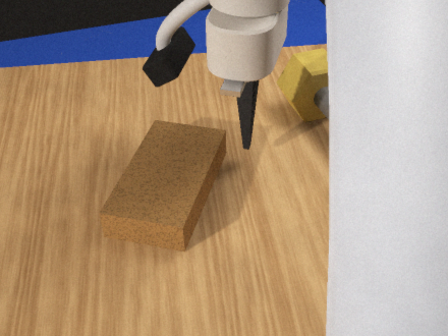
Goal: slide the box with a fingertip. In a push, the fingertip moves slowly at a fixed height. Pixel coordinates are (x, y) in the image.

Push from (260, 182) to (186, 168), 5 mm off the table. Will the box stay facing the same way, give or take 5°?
No.
